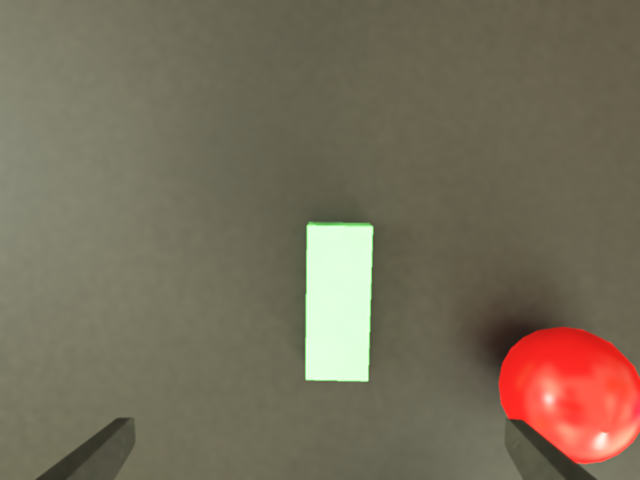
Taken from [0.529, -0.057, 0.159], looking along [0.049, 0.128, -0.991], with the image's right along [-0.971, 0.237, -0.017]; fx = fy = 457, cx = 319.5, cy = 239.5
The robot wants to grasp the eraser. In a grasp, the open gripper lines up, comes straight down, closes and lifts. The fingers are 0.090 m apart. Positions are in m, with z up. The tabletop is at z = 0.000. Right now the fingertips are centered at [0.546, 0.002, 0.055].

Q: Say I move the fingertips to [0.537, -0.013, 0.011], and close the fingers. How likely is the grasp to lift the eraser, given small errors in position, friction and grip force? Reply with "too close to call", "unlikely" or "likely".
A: too close to call
